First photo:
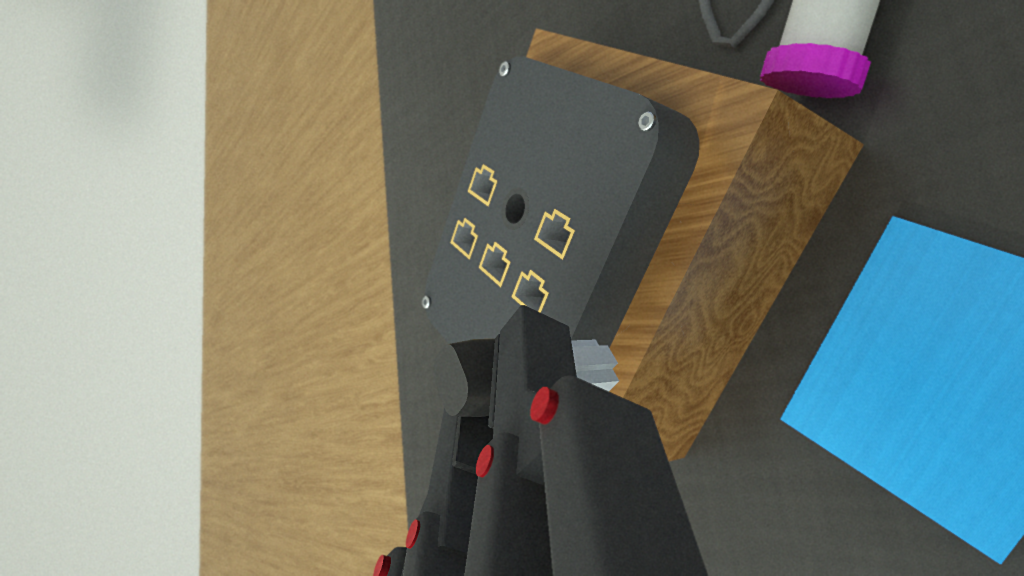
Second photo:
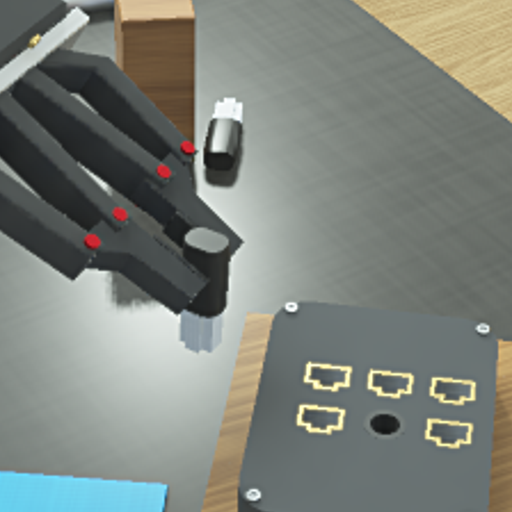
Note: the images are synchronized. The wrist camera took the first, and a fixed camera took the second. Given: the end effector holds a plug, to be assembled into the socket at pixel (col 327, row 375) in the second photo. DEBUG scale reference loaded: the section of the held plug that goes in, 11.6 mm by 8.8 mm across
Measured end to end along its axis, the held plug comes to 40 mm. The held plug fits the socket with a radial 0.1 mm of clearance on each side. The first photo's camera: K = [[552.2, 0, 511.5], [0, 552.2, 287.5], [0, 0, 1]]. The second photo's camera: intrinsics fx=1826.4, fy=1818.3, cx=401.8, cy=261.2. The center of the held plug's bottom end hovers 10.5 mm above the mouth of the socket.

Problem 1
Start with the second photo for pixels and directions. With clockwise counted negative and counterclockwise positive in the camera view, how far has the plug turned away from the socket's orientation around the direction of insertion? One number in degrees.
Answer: -20.4°
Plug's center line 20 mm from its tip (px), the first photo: x=533, y=373
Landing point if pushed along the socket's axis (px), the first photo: x=628, y=366

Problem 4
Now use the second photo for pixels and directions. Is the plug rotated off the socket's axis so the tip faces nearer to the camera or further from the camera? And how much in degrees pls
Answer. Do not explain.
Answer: 2.6 degrees nearer
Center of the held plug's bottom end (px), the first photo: x=599, y=368
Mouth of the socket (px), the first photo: x=529, y=295
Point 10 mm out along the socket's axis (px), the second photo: x=329, y=352
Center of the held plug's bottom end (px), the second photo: x=200, y=341
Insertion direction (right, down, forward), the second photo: [-0.08, 0.77, 0.63]

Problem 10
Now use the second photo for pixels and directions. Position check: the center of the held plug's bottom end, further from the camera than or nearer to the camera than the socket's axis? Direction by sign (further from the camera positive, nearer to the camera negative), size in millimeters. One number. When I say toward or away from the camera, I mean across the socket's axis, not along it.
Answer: 2.2

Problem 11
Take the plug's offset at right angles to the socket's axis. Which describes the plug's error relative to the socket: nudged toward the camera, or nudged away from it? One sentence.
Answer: It's nudged away from the camera.
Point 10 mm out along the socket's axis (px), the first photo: x=503, y=293
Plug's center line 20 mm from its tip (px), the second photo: x=203, y=292

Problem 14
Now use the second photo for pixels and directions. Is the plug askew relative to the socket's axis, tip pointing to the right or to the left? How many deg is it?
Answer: 2.4 degrees left
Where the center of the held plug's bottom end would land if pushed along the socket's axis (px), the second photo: x=199, y=366
